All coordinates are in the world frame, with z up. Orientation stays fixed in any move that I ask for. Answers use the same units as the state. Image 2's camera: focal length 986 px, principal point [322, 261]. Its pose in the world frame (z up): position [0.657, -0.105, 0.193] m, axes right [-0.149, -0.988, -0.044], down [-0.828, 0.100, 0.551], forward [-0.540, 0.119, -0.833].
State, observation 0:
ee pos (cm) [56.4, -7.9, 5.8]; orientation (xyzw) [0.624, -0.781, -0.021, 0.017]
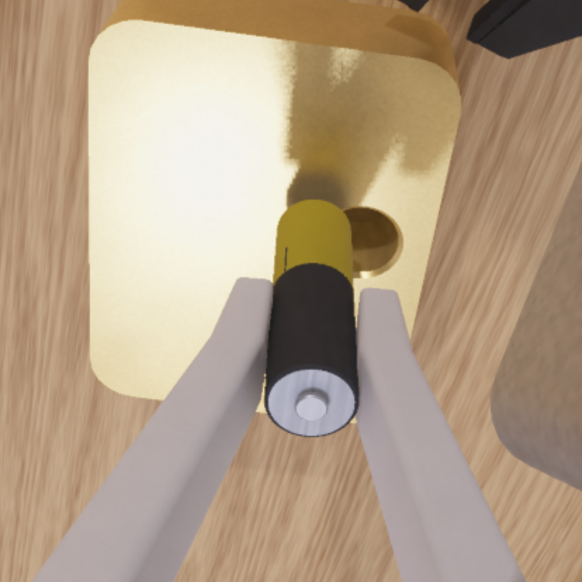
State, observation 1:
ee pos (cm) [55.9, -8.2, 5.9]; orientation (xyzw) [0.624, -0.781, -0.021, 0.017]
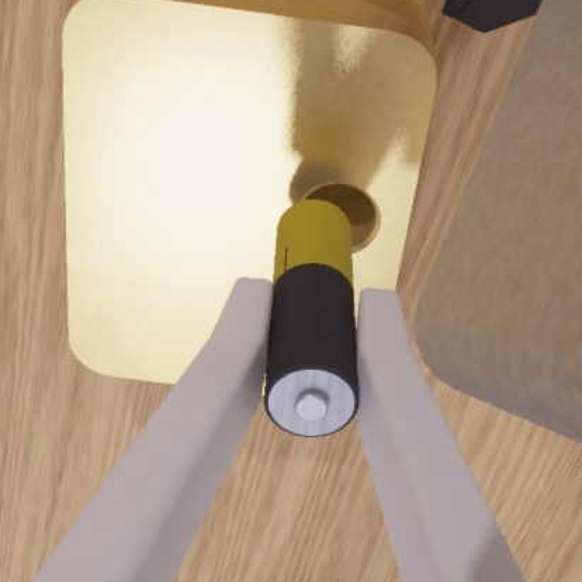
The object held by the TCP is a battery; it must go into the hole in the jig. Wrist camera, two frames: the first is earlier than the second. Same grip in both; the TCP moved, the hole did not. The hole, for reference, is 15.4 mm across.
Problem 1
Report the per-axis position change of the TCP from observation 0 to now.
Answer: [-0.5, -0.3, 0.1]
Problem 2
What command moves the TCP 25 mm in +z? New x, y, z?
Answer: [55.9, -8.2, 8.4]
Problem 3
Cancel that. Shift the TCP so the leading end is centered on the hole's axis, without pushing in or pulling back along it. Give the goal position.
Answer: [55.6, -8.6, 5.9]
